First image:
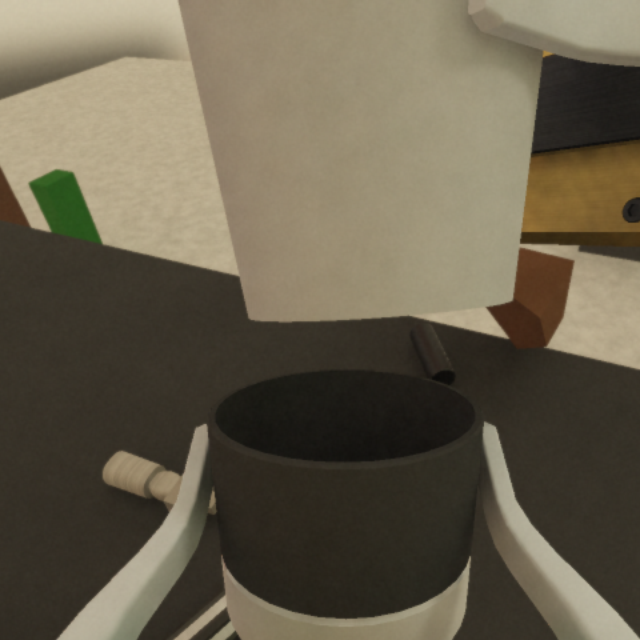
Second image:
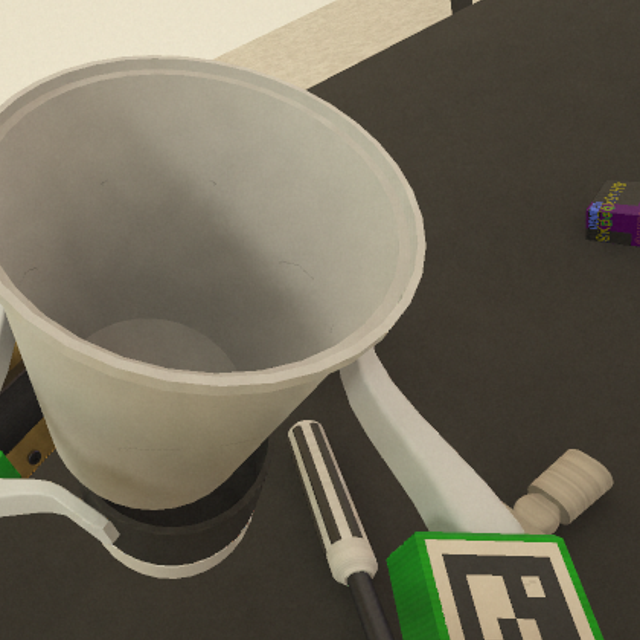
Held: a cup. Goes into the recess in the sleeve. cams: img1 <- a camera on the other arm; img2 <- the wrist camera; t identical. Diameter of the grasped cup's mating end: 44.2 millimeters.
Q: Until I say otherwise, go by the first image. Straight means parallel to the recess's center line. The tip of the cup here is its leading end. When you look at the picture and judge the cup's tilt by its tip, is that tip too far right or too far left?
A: The tip is too far right.
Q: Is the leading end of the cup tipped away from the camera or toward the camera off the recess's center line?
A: Toward
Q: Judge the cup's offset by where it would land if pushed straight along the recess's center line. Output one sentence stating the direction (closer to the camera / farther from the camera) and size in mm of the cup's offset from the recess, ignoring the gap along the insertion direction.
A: The cup is 1 mm closer to the camera.
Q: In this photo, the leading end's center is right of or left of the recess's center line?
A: Right
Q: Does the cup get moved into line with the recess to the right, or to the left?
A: left
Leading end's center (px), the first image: (377, 307)
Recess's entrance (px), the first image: (344, 405)
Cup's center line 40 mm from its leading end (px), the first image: (363, 40)
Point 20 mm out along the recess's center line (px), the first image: (343, 297)
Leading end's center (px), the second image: (151, 402)
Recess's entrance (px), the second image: (171, 422)
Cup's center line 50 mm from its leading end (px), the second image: (182, 251)
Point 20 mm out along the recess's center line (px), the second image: (172, 382)
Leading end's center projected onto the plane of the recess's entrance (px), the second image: (153, 437)
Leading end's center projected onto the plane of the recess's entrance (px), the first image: (375, 407)
